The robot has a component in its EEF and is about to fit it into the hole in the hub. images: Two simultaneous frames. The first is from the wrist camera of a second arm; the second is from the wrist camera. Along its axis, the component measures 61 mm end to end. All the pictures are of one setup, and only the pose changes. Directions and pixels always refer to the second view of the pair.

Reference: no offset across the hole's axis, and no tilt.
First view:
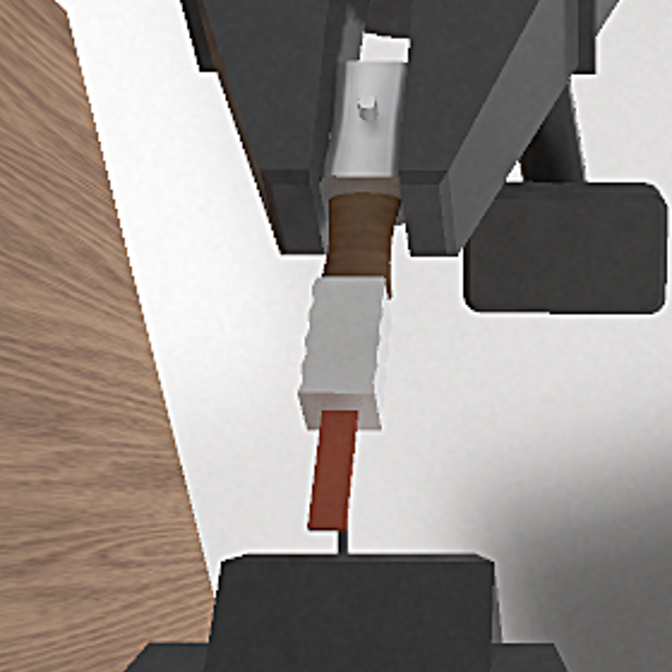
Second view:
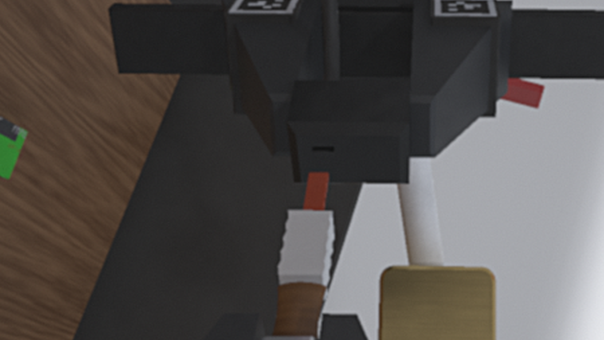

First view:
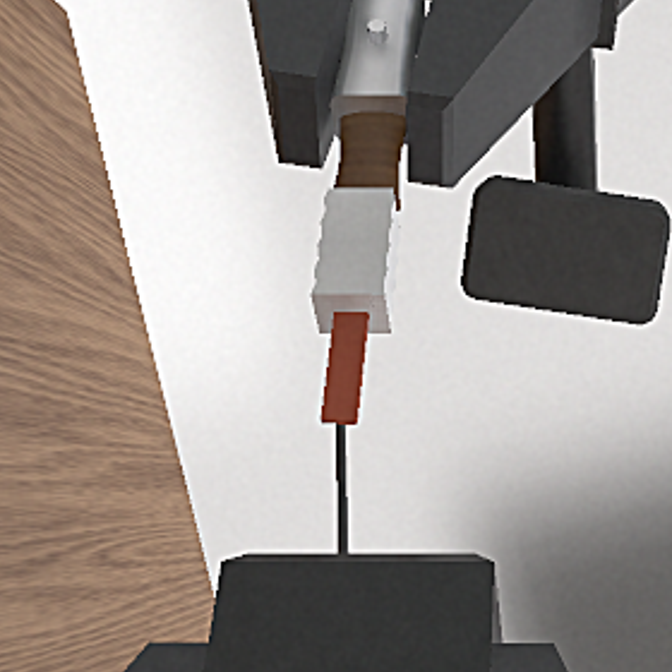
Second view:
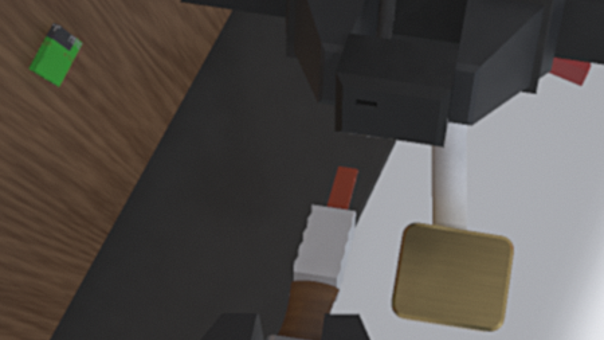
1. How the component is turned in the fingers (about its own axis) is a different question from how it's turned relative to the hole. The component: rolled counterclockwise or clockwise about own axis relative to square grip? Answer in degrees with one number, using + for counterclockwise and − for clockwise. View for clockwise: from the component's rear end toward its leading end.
-4
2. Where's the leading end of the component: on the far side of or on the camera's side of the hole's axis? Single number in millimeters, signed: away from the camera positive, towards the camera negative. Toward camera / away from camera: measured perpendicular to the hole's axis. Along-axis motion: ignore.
0
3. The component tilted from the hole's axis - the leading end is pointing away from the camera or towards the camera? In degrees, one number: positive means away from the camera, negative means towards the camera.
0
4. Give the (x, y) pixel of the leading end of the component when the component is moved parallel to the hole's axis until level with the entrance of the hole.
(366, 104)

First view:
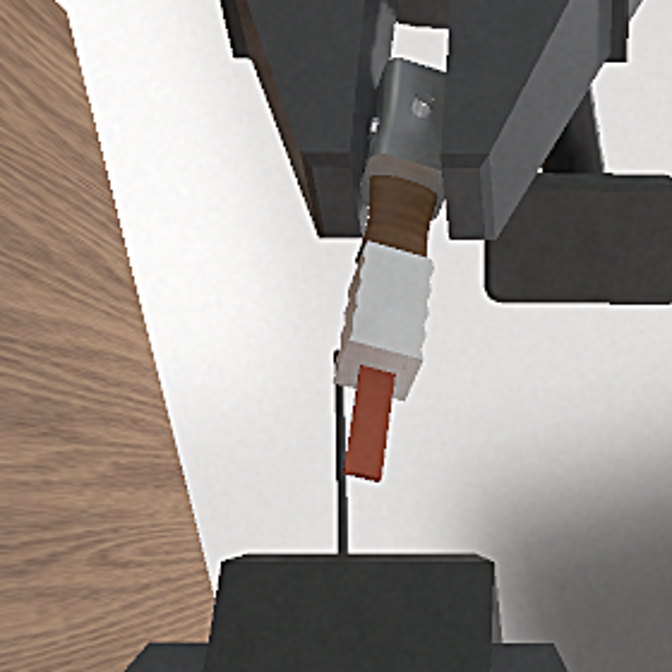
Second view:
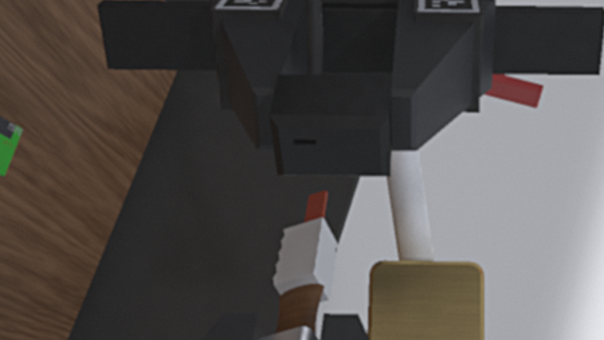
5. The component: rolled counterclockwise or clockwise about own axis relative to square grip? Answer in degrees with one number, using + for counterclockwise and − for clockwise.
21
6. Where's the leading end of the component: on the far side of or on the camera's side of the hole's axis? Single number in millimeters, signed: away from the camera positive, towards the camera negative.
3
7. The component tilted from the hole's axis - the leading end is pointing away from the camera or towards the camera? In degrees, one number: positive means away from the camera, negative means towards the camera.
7
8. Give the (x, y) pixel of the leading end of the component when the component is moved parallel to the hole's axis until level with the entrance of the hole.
(323, 157)

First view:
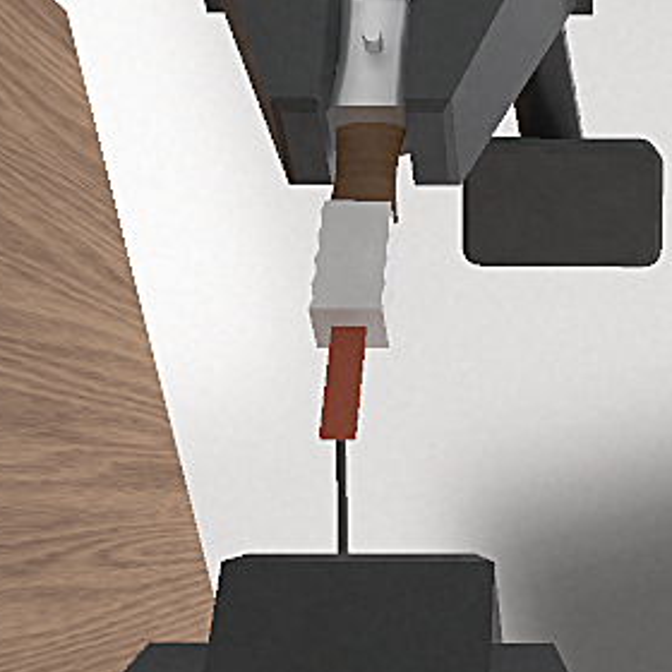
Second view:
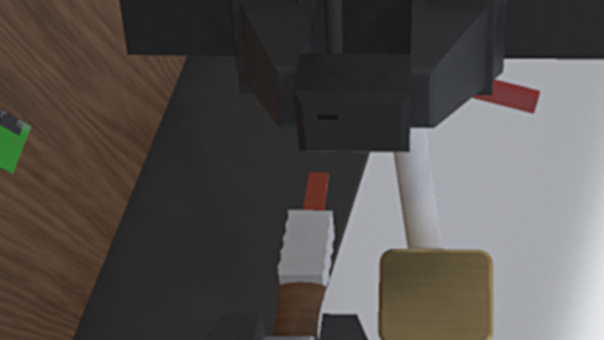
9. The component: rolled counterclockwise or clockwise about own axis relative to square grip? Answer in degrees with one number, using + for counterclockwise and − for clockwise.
0
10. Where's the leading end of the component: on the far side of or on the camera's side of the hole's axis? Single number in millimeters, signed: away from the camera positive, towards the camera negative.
0
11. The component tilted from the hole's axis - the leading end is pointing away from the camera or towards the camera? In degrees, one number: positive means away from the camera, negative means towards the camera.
-1
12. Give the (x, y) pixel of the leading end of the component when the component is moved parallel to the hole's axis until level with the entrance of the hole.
(327, 117)

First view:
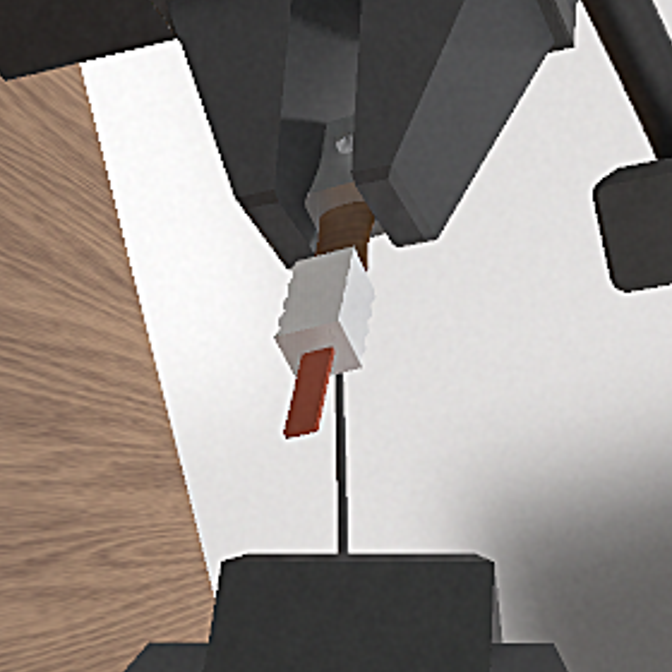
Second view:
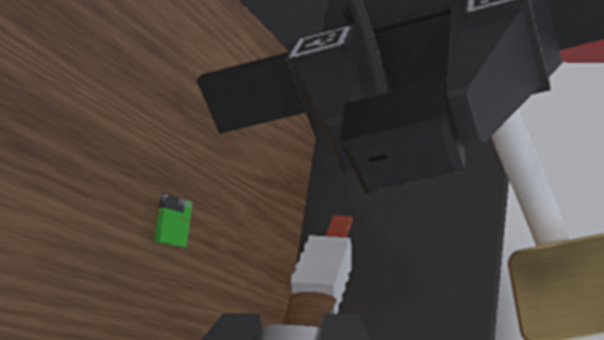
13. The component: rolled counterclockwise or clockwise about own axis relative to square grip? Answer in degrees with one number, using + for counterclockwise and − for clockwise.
-1
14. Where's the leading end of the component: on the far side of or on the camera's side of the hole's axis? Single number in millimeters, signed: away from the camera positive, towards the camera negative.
-2
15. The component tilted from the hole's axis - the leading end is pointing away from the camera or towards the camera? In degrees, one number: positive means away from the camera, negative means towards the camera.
15
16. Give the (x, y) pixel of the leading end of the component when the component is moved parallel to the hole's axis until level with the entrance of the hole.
(350, 149)
